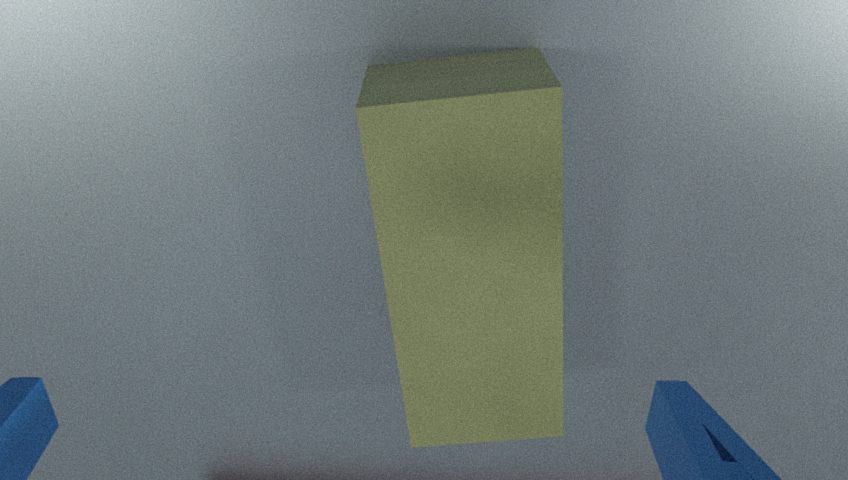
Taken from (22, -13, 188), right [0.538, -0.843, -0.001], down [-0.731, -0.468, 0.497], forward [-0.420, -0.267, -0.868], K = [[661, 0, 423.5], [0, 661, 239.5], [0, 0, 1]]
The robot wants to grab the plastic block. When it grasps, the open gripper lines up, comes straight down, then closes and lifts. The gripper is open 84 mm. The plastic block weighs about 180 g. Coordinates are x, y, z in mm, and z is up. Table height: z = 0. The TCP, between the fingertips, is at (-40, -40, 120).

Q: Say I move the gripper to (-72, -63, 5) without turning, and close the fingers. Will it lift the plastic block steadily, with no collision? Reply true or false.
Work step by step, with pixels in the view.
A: Open fingertips: (268, 243) and (530, 244)
Their height above the table: 5 mm
Way in: a finger hits the plastic block at (548, 288).
Answer: false

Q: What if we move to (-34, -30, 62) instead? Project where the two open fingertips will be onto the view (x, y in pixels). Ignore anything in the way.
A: (149, 172) and (553, 174)
